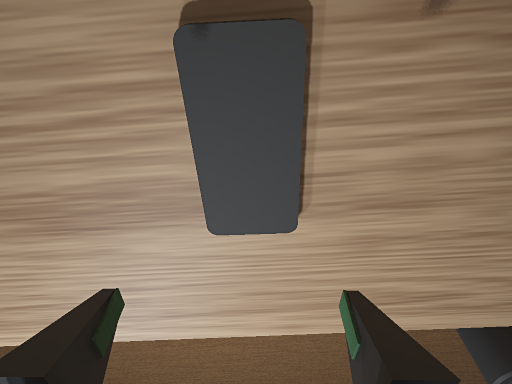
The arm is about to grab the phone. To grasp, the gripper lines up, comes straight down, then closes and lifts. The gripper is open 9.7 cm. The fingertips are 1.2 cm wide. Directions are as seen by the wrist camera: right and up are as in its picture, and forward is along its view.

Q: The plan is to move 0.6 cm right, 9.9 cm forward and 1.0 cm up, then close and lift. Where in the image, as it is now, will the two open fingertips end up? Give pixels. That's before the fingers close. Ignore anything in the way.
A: (187, 238) and (312, 240)

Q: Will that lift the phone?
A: No

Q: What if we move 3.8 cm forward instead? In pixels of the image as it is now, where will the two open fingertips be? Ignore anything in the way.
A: (152, 272) and (321, 274)

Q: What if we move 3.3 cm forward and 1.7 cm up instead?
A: (148, 244) and (323, 246)

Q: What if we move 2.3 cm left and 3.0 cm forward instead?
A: (103, 277) and (282, 278)

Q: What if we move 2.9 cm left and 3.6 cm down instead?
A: (56, 376) and (274, 378)

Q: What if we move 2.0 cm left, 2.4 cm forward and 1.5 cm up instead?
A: (103, 250) and (288, 252)

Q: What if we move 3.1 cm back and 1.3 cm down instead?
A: (82, 365) and (365, 368)

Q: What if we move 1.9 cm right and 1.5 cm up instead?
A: (164, 263) and (382, 265)
